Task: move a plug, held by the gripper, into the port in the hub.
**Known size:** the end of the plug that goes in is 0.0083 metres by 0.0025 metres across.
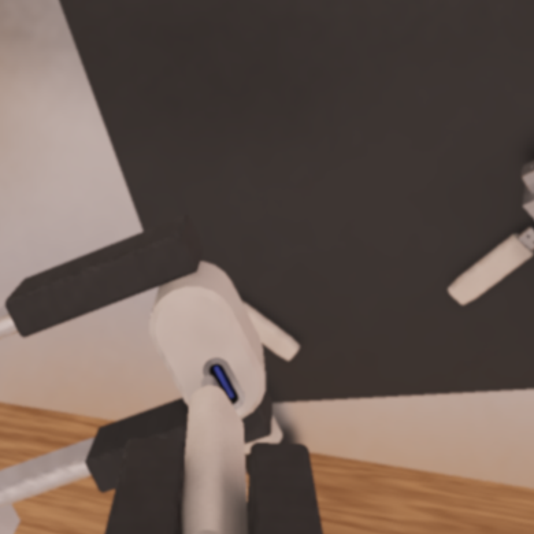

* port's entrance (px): (223, 384)
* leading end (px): (216, 394)
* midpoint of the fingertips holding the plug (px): (216, 483)
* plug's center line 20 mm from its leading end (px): (216, 454)
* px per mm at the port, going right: 5.6
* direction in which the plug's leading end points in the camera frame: [0.00, -0.23, 0.97]
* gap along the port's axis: 2.7 mm
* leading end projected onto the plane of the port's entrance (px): (217, 387)
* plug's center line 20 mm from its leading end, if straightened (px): (214, 453)

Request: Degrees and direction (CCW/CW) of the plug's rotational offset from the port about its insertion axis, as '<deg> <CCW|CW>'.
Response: 3.5 CCW

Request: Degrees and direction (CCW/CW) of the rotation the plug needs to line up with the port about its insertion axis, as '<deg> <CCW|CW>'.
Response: 3.5 CW

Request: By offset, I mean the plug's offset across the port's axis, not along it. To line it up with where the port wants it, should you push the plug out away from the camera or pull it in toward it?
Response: Pull in

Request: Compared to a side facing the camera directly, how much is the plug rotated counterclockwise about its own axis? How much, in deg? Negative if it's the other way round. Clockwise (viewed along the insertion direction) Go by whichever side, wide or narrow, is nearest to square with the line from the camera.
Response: 30.6

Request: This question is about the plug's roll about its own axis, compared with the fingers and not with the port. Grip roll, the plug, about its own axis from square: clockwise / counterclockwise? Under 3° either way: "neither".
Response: counterclockwise

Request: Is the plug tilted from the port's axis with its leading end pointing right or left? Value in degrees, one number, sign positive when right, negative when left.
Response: -0.6

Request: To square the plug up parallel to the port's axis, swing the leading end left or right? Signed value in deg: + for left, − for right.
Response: -0.6
